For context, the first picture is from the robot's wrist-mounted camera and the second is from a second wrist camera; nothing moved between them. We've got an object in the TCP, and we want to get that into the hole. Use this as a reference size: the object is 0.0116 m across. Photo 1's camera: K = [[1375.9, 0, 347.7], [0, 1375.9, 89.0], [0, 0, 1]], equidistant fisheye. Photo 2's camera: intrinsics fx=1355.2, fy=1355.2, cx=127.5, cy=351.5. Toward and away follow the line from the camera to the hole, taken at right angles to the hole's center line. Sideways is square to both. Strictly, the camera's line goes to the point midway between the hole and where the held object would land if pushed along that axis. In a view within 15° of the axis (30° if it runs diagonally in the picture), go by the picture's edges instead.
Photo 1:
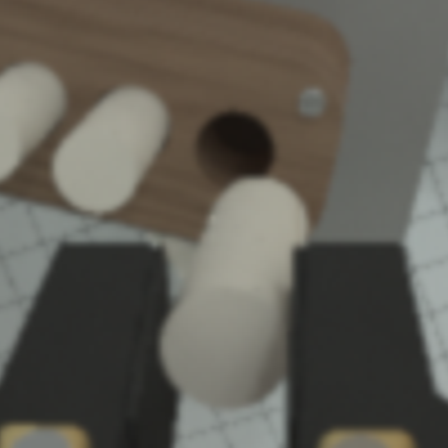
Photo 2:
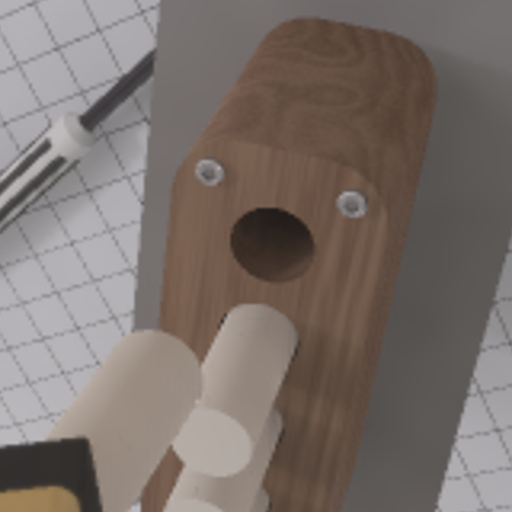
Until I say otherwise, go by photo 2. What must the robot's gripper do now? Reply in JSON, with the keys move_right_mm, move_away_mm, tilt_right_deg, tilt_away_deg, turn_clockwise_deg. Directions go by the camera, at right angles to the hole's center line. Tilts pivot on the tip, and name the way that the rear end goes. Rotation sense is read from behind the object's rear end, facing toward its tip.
{"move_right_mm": 5.6, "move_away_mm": 5.7, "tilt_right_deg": 4, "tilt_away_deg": 0, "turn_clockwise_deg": 0}
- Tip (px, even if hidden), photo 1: (259, 222)
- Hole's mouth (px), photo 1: (234, 150)
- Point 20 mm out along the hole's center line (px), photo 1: (219, 186)
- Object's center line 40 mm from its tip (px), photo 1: (232, 323)
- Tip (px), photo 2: (160, 368)
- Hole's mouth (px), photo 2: (272, 245)
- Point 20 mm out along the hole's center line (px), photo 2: (236, 320)
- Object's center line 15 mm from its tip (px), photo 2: (109, 442)
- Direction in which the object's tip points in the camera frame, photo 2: [0.39, -0.52, 0.76]
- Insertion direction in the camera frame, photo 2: [0.32, -0.55, 0.77]
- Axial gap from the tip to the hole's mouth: 43.0 mm
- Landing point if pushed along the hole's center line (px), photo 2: (252, 197)
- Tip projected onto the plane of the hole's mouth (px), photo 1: (285, 137)
